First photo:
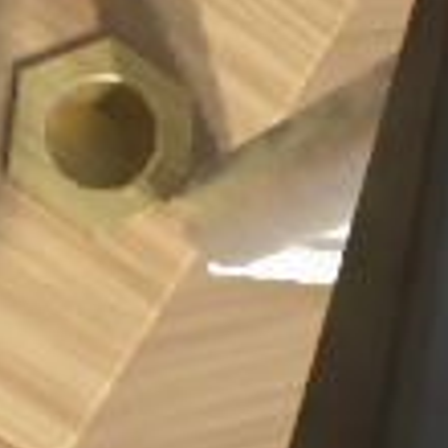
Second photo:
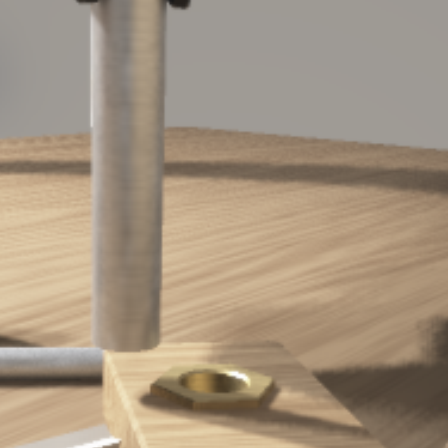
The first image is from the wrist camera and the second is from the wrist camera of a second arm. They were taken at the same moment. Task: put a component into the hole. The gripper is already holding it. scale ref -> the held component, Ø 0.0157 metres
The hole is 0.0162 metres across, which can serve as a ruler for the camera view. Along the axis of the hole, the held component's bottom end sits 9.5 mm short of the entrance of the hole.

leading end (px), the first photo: (233, 212)
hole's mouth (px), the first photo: (105, 132)
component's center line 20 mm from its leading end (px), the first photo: (290, 183)
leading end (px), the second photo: (126, 342)
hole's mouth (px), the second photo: (213, 380)
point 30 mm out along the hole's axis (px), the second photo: (218, 255)
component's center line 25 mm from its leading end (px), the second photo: (127, 234)
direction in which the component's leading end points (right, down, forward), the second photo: [-0.04, 0.95, 0.32]
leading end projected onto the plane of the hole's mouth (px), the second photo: (126, 381)
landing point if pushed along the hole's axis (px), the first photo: (209, 224)

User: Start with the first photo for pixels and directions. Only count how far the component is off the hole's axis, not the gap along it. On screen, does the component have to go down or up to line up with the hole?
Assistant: Up

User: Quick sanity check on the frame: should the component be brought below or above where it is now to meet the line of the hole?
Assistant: Above

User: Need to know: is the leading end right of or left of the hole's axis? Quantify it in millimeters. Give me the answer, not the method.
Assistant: 17.3 mm right
